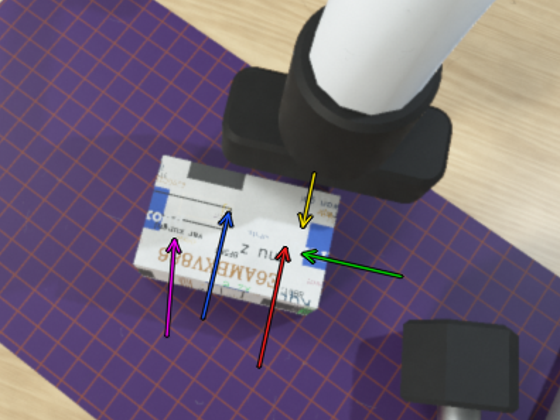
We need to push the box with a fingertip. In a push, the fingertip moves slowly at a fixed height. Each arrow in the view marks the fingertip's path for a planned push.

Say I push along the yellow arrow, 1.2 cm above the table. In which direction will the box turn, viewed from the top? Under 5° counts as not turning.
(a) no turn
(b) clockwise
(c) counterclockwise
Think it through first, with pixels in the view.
The push goes from (314, 173) to (302, 226).
In the view, it goes mostly down.
The center of mass is at (237, 237). Projected to the push's height, it's at (236, 241).
The push's line passes right of the center of mass.
Pushing down, right of the center of mass, turns it clockwise.
Answer: b
